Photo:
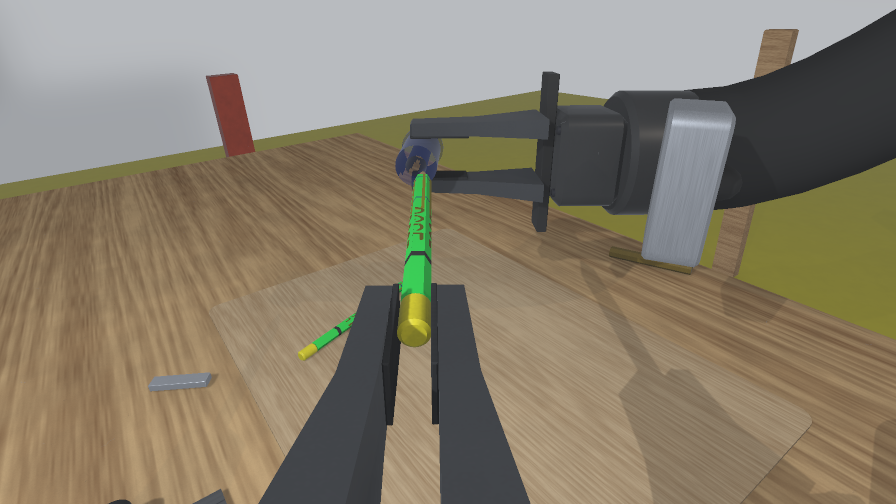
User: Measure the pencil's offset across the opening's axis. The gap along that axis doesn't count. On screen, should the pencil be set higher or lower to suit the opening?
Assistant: lower

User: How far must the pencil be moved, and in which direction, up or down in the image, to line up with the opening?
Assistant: 2 mm down

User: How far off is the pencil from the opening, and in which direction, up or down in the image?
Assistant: 2 mm up

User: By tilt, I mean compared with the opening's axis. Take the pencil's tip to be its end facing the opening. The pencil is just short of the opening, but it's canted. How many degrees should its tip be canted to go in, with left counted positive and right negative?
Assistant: -3.5°

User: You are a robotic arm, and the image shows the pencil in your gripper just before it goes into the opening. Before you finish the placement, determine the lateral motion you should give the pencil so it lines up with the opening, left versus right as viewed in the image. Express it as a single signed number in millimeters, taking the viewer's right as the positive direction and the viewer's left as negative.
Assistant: -5 mm

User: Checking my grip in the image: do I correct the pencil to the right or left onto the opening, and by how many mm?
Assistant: Left, 5 mm
